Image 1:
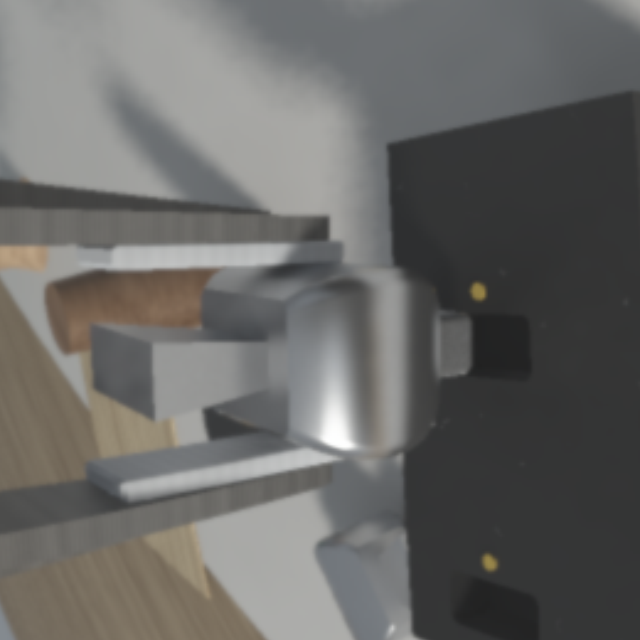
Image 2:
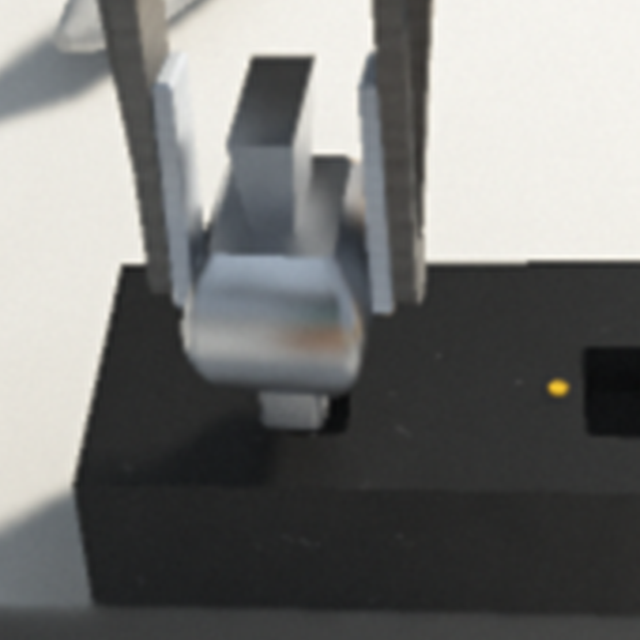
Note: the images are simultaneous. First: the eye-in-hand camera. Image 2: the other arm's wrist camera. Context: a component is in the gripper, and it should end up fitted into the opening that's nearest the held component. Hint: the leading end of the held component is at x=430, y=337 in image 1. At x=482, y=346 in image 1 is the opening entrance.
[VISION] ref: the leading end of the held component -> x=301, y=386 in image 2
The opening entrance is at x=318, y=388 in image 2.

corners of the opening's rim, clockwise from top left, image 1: x=437, y=313, x=529, y=314, x=532, y=382, x=440, y=373
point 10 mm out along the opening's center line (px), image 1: x=418, y=354
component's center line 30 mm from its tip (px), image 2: x=279, y=174
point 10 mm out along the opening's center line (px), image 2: x=311, y=322
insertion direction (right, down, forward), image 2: [0.15, 0.86, 0.49]
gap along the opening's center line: 4.3 mm
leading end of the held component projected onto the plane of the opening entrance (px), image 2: x=303, y=414
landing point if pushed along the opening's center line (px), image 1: x=456, y=334
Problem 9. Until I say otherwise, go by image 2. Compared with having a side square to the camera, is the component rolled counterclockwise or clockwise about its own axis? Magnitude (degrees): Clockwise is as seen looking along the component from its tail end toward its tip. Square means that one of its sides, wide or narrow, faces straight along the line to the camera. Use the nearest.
clockwise, 12 deg
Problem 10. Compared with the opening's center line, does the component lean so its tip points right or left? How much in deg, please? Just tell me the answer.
0 deg
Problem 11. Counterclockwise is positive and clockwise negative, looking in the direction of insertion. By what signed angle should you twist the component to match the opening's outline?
+4°
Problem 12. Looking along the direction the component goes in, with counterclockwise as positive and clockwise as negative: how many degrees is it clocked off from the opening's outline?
-4°
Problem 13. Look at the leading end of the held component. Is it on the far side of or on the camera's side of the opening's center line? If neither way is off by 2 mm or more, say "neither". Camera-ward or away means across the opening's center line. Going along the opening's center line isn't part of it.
camera's side
